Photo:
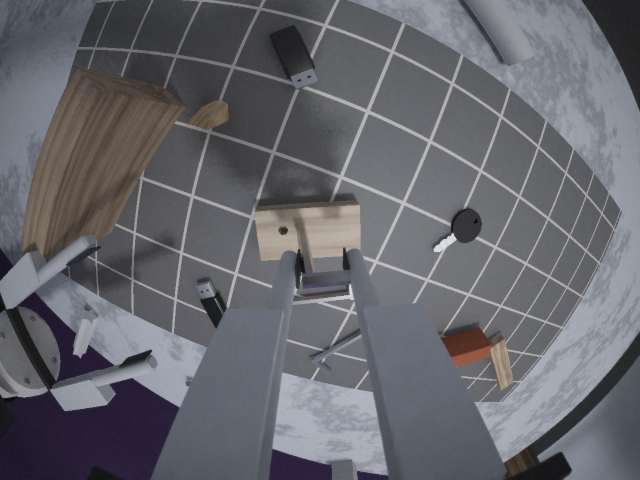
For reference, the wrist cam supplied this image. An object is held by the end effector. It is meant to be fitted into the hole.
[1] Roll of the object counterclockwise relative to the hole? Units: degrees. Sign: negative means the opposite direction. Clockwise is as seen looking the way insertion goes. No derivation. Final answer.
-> -2
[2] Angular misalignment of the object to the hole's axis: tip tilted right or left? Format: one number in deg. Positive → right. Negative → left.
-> -6
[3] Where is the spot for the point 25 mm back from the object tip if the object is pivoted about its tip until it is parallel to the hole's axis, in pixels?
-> x=298, y=247
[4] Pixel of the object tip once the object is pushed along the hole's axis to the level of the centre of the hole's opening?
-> x=301, y=231
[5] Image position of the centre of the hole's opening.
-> x=283, y=230
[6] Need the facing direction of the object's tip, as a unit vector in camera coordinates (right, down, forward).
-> [-0.12, -0.34, 0.93]
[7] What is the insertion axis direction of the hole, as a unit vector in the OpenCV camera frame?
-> [-0.01, -0.34, 0.94]
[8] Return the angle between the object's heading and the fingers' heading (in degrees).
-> 6°
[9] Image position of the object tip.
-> x=301, y=232
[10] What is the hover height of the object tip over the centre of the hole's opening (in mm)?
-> 0 mm
